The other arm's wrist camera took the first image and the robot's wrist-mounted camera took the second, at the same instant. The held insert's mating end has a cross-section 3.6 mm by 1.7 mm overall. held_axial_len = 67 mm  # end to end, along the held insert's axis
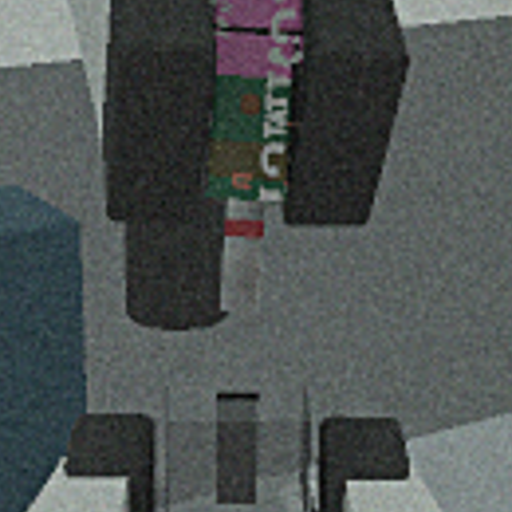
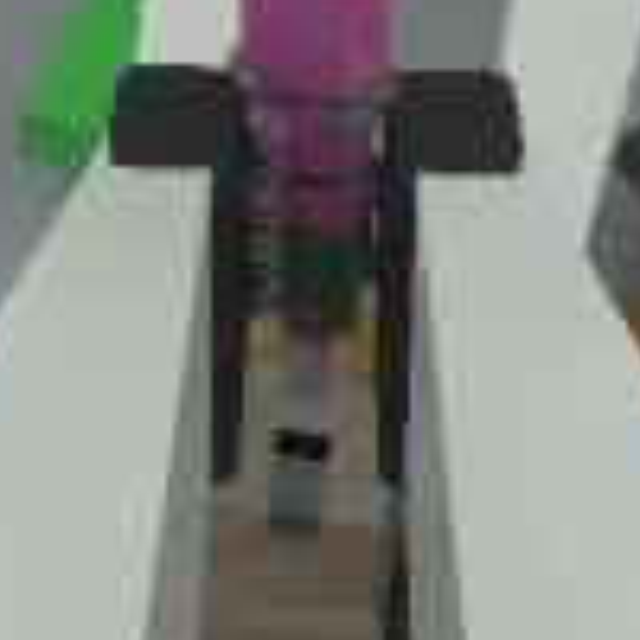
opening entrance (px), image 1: (237, 395)
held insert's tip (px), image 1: (239, 309)
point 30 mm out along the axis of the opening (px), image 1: (241, 90)
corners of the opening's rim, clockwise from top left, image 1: (217, 391), (257, 391), (258, 400), (217, 400)
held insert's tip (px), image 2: (307, 390)
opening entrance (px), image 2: (302, 444)
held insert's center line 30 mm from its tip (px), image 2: (312, 119)
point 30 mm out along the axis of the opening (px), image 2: (332, 190)
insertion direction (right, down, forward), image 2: [-0.07, 0.66, 0.75]
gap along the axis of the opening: 8.6 mm
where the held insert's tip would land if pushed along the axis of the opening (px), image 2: (299, 456)
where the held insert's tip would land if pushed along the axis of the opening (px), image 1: (238, 391)
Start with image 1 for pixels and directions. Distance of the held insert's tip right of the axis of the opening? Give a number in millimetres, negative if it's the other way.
0.0
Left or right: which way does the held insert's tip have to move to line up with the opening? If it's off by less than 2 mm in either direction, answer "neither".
neither
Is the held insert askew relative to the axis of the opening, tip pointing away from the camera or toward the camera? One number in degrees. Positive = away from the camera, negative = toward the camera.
-1
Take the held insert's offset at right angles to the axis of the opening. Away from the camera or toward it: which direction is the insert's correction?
Toward the camera.
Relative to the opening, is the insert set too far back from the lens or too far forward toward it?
Too far back from the lens, 1.0 mm.
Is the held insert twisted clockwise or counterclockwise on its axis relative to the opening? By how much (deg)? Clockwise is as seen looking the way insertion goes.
Can't tell exactly from this view: probably between 33 degrees clockwise and 2 degrees counterclockwise. I'd look again from closer, or from another side.
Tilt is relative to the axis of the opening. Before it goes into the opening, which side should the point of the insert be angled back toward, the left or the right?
It should be angled back toward the right.
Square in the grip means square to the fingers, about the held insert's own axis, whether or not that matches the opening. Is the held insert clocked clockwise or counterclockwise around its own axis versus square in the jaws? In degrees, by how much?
Hard to tell from this view: probably between 39 degrees clockwise and 3 degrees clockwise. A closer look or another angle would help.
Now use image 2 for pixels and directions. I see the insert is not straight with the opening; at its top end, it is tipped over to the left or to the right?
It is tipped to the left.
